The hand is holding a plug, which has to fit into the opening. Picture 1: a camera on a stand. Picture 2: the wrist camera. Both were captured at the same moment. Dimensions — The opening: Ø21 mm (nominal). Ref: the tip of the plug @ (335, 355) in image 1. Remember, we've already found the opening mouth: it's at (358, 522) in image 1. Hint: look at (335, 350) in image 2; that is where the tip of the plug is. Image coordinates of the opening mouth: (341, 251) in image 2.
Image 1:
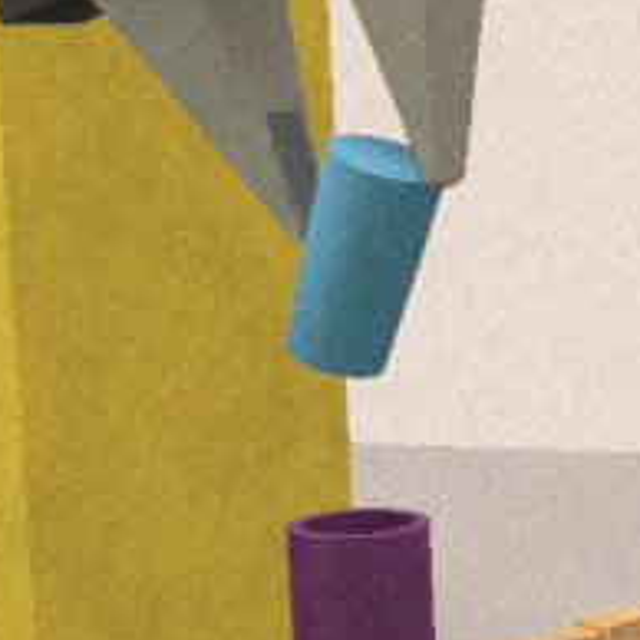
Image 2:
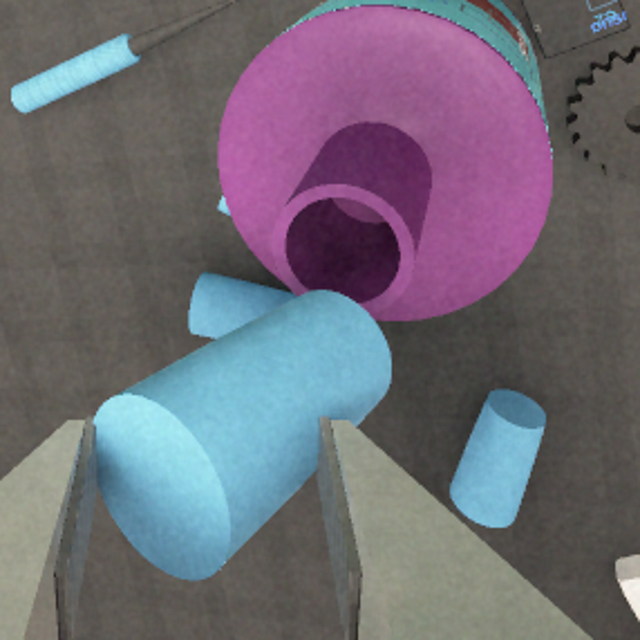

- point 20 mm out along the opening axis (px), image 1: (353, 413)
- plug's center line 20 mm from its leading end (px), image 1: (361, 254)
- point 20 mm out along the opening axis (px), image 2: (319, 304)
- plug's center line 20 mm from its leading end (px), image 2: (254, 412)
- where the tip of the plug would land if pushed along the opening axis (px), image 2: (365, 262)
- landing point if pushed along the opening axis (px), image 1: (343, 519)
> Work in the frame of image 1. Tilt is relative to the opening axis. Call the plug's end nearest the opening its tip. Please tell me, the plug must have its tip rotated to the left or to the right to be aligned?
To the right.
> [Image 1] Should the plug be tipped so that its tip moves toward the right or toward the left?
Its tip should move toward the right.
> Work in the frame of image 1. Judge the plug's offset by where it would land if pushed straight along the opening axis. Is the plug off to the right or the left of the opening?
It's off to the left.
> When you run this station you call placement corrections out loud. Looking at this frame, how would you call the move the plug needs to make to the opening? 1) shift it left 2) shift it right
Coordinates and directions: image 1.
2
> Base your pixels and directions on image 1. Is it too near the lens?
No
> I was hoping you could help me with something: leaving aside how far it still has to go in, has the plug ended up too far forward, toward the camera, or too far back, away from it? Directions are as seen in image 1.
back
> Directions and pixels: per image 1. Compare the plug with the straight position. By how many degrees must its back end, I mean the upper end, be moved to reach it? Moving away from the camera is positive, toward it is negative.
+14.4°
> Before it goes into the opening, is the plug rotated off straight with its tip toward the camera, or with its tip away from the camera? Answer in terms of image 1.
It's rotated with its tip away from the camera.
